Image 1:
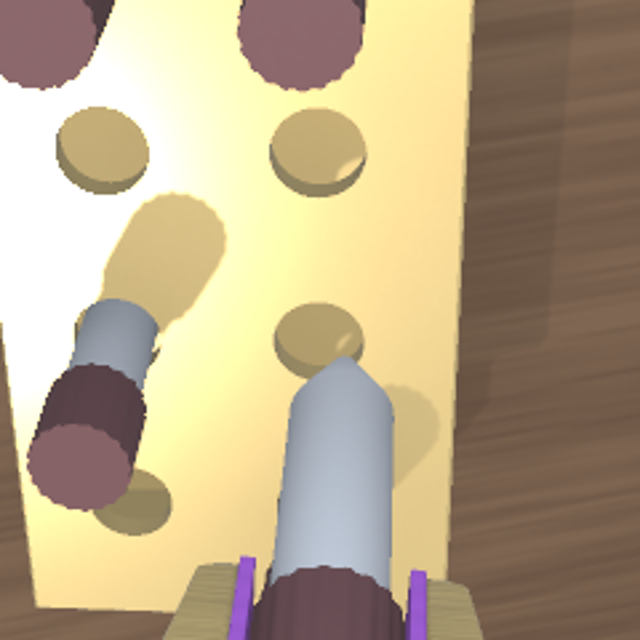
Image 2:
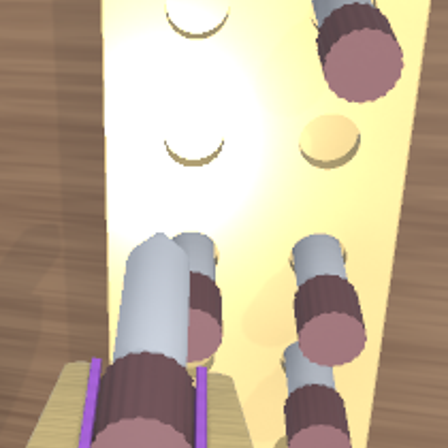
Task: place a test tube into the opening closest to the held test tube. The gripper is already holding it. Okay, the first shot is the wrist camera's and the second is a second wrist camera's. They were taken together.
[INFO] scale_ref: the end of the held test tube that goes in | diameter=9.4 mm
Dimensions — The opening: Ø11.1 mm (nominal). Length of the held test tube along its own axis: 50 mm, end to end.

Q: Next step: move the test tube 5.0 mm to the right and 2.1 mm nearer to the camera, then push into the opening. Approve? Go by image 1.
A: Not yet. That move goes the wrong way. Move the test tube 5.0 mm to the left and 2.1 mm nearer to the camera. Then push it straight in.
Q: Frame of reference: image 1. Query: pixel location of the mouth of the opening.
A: (317, 153)
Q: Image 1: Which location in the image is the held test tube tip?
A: (344, 366)
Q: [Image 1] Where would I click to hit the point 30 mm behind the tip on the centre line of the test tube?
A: (331, 563)
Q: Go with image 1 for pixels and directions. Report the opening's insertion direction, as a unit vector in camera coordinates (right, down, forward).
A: [0.10, -0.56, 0.82]
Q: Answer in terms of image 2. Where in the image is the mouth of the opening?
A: (194, 140)
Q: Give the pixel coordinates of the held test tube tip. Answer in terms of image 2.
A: (160, 238)
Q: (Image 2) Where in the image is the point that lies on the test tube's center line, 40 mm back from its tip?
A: (146, 401)
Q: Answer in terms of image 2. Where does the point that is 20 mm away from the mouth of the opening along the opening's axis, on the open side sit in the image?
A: (192, 188)
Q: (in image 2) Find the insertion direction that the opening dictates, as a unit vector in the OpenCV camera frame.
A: [0.10, -0.53, 0.84]
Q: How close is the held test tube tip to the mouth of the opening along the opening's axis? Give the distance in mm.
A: 42.1 mm
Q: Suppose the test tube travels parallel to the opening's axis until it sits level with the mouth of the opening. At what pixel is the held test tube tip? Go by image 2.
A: (168, 127)
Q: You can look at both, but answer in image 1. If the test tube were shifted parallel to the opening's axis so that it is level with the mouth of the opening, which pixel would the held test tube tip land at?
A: (359, 174)
